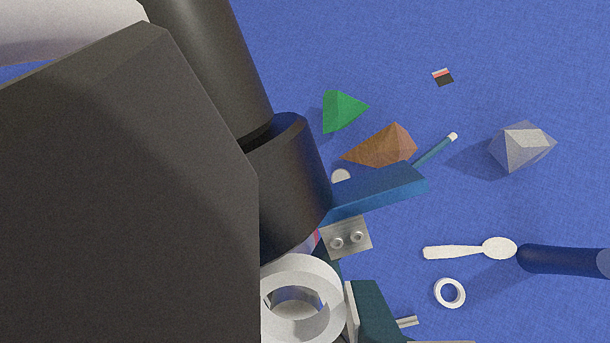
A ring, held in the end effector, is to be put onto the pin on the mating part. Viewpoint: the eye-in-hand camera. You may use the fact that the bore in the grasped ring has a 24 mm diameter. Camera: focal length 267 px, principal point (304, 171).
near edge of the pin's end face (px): (295, 299)
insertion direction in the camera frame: [0.00, -0.29, 0.96]
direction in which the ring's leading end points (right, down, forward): [0.00, -0.29, 0.96]
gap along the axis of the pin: 4 mm
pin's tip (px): (294, 321)
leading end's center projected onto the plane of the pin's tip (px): (295, 286)
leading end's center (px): (295, 294)
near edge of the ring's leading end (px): (296, 252)
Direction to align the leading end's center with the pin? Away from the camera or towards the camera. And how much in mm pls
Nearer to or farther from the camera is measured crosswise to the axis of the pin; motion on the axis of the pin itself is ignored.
away, 17 mm
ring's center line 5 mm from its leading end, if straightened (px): (294, 304)
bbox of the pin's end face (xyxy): [268, 299, 320, 341]
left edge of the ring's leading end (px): (247, 292)
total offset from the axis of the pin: 17 mm
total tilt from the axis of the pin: 0.0°
